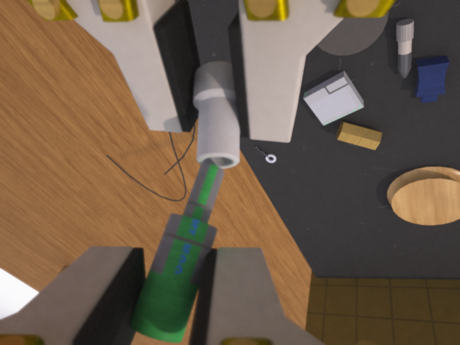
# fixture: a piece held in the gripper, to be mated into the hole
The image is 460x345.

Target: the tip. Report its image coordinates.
(212, 168)
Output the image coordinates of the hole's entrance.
(218, 162)
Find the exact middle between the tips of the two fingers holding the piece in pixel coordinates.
(176, 276)
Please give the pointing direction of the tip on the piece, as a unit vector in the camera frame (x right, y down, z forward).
[0.30, -0.90, 0.31]
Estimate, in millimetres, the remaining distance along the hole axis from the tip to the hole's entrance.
1.0 mm
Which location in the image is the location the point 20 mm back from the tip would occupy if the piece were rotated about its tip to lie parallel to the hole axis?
(210, 256)
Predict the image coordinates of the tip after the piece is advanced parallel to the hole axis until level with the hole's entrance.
(213, 164)
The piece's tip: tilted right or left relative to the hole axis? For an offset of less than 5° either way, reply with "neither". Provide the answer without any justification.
Right
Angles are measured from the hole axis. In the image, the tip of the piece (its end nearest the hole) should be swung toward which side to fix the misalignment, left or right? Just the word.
left
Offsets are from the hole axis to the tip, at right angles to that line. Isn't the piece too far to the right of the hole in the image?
No
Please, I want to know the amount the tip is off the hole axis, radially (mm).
1.9
